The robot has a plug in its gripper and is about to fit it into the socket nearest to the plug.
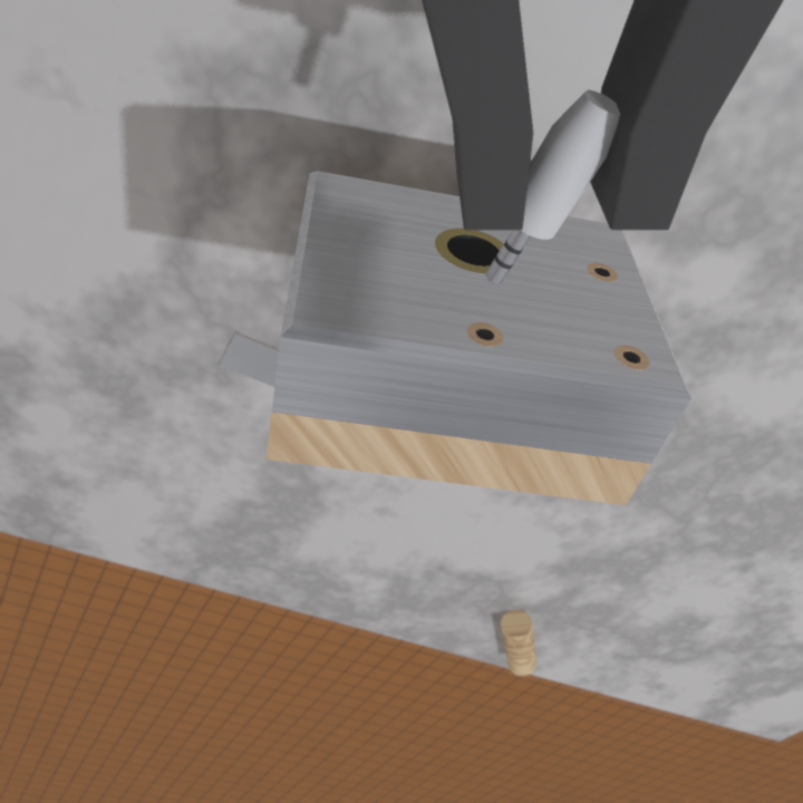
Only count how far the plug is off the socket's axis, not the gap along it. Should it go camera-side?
Yes.
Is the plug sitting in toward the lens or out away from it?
out
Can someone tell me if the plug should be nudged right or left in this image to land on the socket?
It should be nudged right.
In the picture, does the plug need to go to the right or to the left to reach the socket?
It needs to go to the right.
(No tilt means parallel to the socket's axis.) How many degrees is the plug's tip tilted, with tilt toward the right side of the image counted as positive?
-11.8°
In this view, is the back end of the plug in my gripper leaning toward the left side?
No
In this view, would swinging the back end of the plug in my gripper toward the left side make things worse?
No
